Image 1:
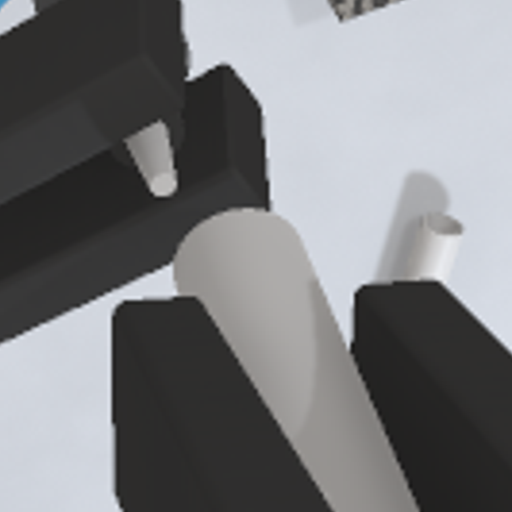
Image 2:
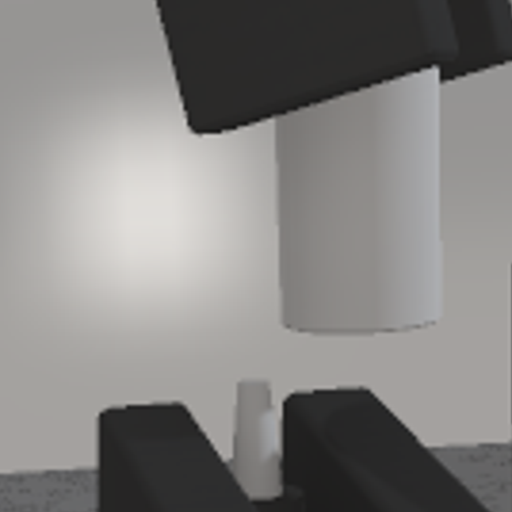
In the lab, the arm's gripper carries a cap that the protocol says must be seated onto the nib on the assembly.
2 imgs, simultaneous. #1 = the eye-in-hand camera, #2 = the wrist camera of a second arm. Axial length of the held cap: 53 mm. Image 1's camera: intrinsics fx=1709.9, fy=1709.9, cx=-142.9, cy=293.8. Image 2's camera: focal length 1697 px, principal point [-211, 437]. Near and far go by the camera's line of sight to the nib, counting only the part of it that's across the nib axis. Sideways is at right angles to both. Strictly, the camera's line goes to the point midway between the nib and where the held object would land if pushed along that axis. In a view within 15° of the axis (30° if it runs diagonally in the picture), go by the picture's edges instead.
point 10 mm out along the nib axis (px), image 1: [183, 244]
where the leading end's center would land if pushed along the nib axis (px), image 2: [360, 370]
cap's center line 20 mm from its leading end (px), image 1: [286, 394]
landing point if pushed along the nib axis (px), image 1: [228, 239]
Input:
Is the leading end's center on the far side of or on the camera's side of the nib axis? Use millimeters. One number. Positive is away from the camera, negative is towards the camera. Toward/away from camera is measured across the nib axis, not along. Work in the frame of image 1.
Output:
8.5
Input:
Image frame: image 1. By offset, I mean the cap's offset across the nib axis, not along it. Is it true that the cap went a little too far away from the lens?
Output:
Yes
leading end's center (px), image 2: [359, 322]
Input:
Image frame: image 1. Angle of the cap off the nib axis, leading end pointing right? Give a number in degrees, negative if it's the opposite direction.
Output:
1
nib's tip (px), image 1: [163, 185]
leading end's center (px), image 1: [237, 262]
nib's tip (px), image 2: [253, 382]
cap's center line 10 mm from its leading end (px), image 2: [357, 198]
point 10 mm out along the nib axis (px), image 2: [250, 258]
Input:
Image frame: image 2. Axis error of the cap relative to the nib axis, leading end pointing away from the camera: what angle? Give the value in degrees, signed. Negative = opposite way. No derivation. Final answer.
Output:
1
